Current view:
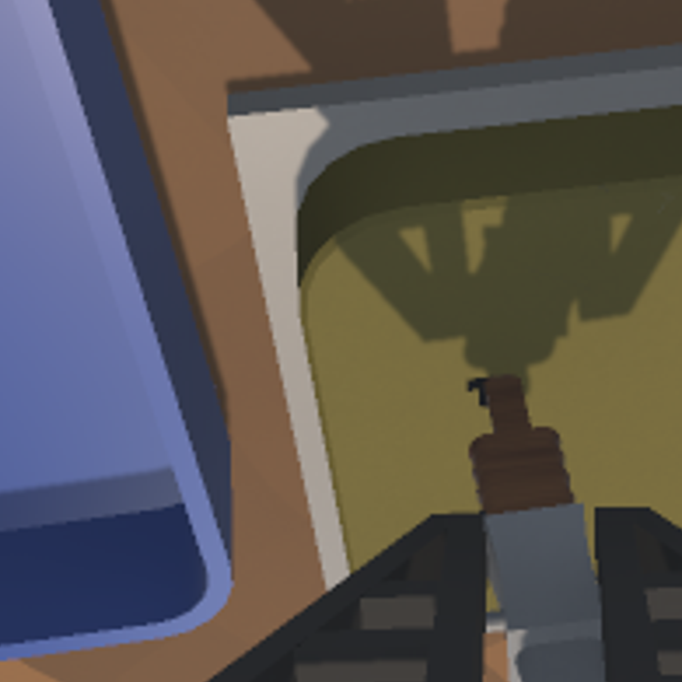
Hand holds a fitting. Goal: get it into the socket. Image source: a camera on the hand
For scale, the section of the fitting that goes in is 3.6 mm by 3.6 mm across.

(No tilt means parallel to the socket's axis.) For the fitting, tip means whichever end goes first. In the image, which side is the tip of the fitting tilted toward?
Left
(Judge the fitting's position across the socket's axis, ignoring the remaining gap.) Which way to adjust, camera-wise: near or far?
Far.
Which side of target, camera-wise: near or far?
Near.
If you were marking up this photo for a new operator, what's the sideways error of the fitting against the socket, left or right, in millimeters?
Right, 1 mm
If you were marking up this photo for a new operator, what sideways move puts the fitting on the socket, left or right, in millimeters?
Left, 1 mm
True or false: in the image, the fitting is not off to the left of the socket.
True
